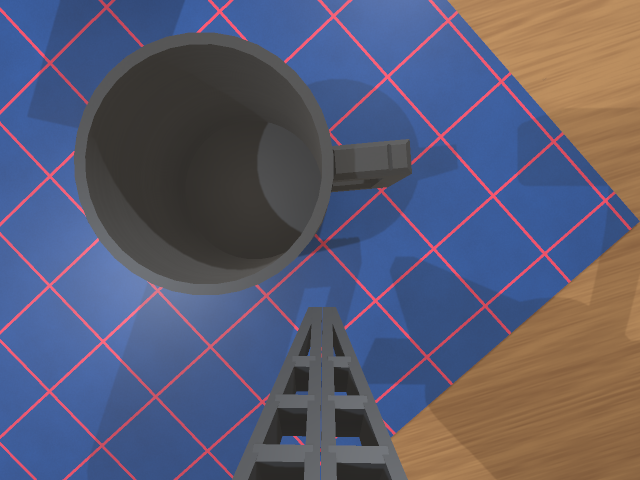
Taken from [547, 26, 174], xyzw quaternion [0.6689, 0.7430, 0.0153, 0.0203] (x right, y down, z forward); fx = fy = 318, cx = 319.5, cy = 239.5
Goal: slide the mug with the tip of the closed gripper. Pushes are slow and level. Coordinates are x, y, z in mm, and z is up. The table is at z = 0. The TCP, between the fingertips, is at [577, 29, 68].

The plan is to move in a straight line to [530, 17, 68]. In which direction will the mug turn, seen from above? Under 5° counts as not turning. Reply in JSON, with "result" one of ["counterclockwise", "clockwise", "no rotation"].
{"result": "counterclockwise"}
